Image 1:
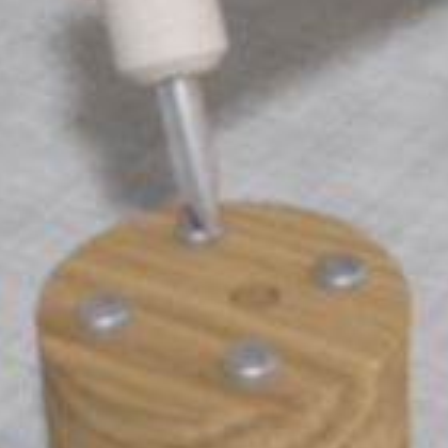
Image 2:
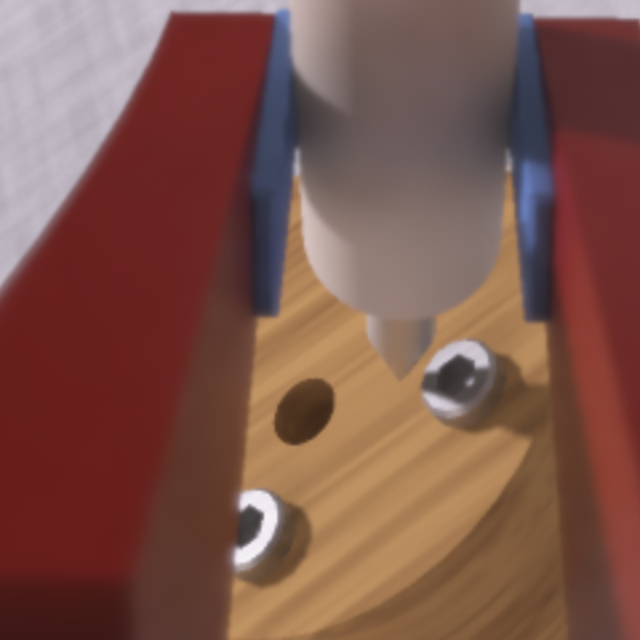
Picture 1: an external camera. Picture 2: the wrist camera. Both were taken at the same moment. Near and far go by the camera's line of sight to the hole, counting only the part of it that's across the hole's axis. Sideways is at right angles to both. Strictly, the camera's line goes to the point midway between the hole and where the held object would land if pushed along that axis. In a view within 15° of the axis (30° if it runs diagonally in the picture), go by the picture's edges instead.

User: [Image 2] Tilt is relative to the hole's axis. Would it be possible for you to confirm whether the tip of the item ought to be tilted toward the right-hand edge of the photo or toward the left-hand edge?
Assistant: It ought to be tilted toward the right-hand edge.
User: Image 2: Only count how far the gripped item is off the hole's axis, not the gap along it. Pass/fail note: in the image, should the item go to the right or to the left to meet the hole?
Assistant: To the left
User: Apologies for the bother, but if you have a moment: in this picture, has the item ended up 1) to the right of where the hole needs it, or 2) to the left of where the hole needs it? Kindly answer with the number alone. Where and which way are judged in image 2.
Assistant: 1
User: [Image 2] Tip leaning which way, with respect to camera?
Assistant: Away from the camera.
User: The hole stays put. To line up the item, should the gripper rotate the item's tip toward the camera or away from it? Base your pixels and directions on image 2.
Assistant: Rotate the tip 26° toward the camera.
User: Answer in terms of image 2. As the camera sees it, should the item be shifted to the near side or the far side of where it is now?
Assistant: the far side
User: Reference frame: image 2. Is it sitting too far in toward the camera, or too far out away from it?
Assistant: Too far in toward the camera
